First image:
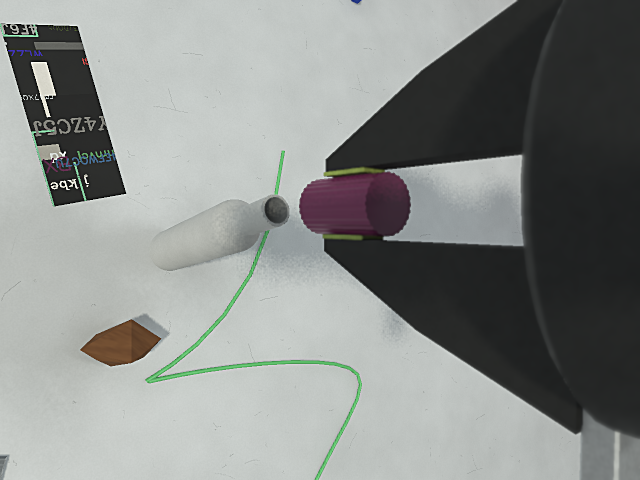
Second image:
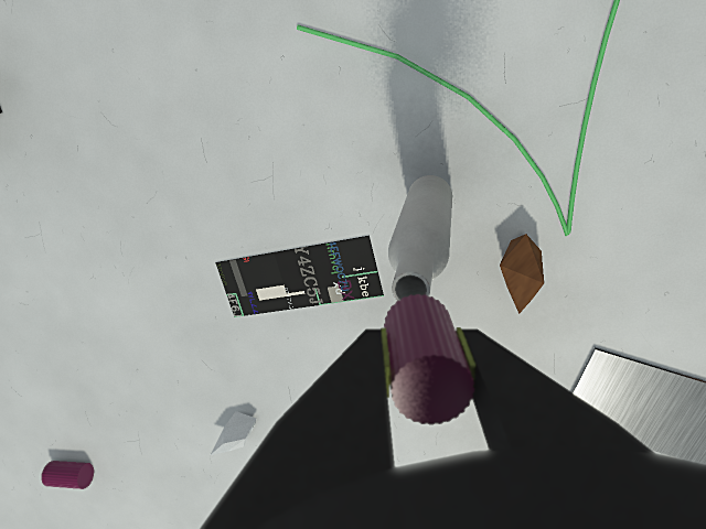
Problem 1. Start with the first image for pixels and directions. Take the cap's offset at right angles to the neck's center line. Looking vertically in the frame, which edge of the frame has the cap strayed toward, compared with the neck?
The bottom edge
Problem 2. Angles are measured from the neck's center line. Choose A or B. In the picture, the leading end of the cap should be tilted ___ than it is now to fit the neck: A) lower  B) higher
A
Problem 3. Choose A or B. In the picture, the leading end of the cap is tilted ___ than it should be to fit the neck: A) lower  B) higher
B
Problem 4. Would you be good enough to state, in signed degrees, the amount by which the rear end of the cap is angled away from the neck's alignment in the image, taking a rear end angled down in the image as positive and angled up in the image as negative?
+10°
